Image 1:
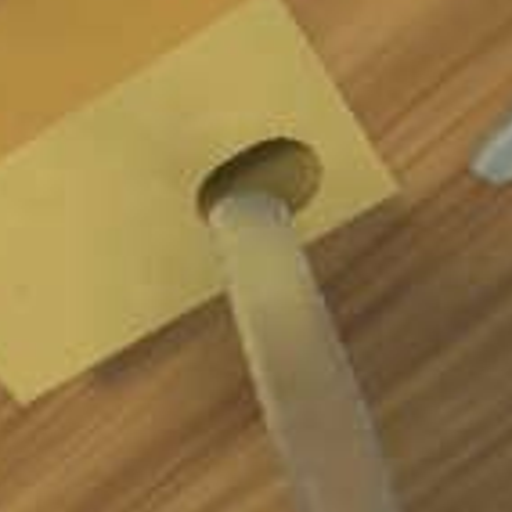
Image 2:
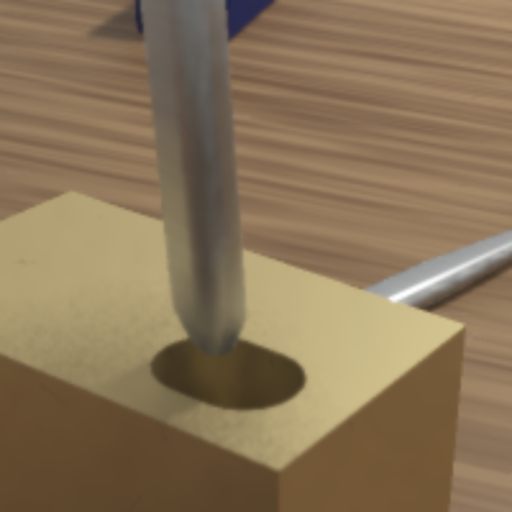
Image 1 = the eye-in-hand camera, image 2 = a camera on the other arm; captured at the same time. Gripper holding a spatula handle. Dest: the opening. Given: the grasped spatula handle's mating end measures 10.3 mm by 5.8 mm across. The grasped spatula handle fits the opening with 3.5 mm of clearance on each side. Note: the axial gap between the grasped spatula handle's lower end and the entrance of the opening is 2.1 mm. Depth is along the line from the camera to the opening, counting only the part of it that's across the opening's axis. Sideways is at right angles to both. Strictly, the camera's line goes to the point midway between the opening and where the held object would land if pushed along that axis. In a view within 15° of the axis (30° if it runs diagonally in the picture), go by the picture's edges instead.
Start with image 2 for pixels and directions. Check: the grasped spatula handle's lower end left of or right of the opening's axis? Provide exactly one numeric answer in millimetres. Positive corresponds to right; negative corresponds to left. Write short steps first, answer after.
Leading end at (212, 343), opening at (228, 371)
Gap along the axis ≈ 2.1 mm
Pushed straight in, it lands at (212, 360)
Its miss has a component of 15.4 px left
Scale that way ≈ 9.43 px/mm
Offset = 15.4 / 9.43 = 1.6 mm
Answer: -1.6
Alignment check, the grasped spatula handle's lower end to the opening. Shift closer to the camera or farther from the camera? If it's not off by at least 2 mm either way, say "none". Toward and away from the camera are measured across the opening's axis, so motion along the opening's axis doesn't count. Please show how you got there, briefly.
Image 2: leading end at (212, 343), opening at (228, 371)
Image 1: leading end at (241, 203), opening at (258, 189)
Let g be the gap along the axis, d the offset away from image 2's camera, and s the offset to the right in image 2
s ≈ -1.6 mm
In image 2 it looks 3.0 mm out along the axis: 0.86 g + 0.51 d = 3.0
In image 1 it looks 0.6 mm out along the axis: 0.54 g - 0.59 d - 0.6 s = 0.6
Solving: g = 2.0 mm, d = 2.5 mm
Answer: Closer
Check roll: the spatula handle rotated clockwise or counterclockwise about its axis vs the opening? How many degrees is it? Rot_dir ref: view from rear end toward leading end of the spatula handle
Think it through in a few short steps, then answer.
Across its leading end, its midline runs from (197, 347) to (226, 338)
Matched to the opening, that would run from (201, 349) to (222, 336)
So it's rolled about 23° clockwise
Answer: 23 deg clockwise
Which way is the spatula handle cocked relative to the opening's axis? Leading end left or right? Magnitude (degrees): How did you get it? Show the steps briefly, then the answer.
Leading end at (212, 343)
30 mm back along its center line: (187, 62)
If it were straight, that would be at (202, 66)
The difference has a component of 14.8 px left
At about 10.72 px/mm, that's 14.8 / 10.72 = 1.4 mm
Its rear end leans asin(1.4 / 30) = 3° that way, so its leading end points right
Answer: 3 deg right
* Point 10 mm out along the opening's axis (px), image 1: (278, 226)
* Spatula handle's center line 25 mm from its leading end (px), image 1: (279, 313)
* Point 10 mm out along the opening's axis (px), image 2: (226, 287)
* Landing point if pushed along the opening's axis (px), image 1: (237, 195)
